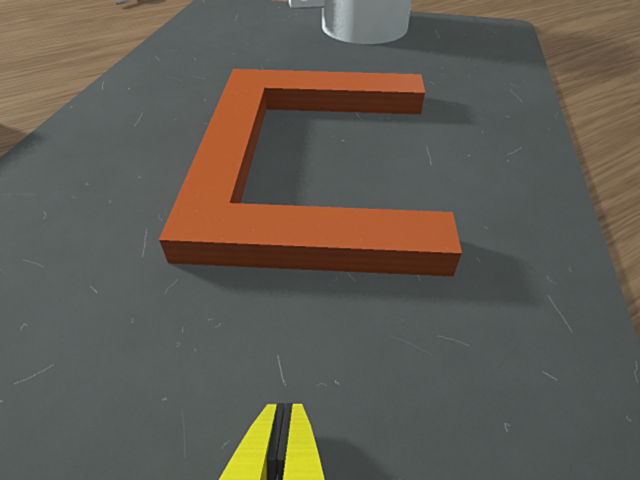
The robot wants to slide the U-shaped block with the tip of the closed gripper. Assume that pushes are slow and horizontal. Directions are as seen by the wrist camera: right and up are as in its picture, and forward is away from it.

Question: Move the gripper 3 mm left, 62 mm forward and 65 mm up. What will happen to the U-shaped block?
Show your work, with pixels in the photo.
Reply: The push goes from (285, 411) to (289, 218).
In the photo, it goes mostly up.
The center of mass is at (291, 149).
The push's line passes through the center of mass.
Pushing up, through the center of mass, slides it with almost no turn.
Answer: It slides along with almost no turn.

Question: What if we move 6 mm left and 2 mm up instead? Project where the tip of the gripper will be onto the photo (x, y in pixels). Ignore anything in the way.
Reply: (265, 404)
